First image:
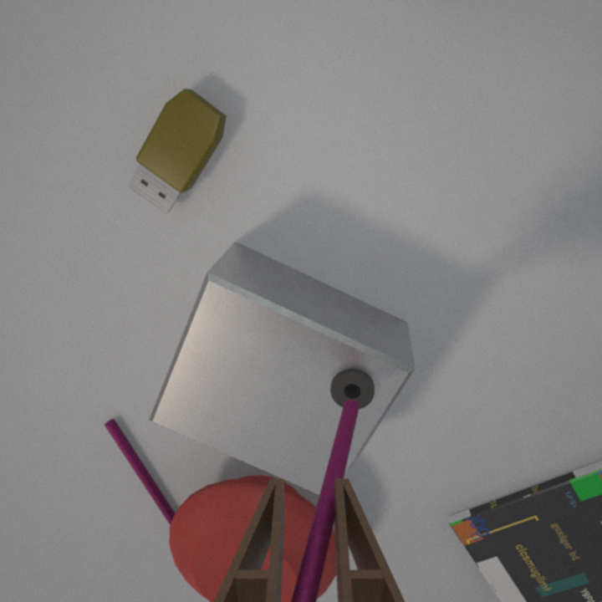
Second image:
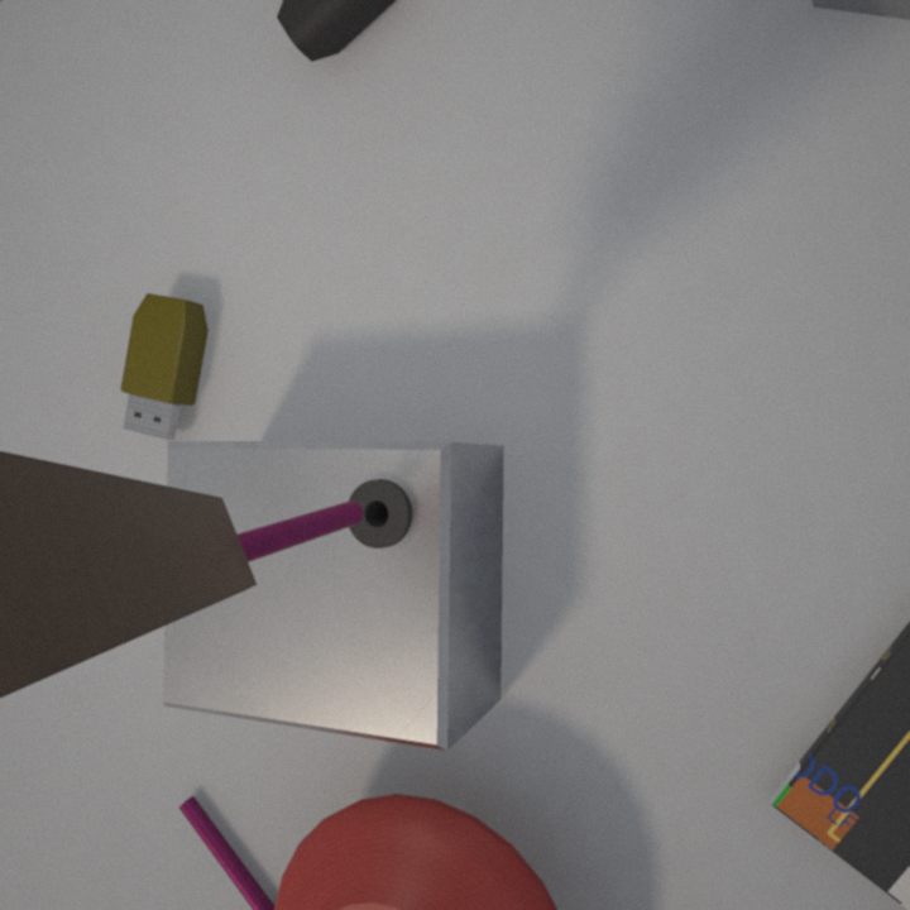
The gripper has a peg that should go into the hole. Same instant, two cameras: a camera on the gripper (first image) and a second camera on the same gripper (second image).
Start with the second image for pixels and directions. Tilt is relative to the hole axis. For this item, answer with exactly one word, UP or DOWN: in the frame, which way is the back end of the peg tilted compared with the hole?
DOWN
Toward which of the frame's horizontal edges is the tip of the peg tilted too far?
Toward the top edge
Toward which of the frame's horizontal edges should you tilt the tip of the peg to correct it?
Toward the bottom edge
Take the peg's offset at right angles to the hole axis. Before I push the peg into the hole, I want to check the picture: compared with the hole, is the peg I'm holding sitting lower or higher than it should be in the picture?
higher
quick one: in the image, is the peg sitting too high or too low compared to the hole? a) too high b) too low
a
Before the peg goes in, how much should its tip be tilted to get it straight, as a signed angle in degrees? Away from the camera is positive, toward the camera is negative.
+5°
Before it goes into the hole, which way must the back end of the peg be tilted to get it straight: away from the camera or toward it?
The back end must be tilted 5° toward the camera.
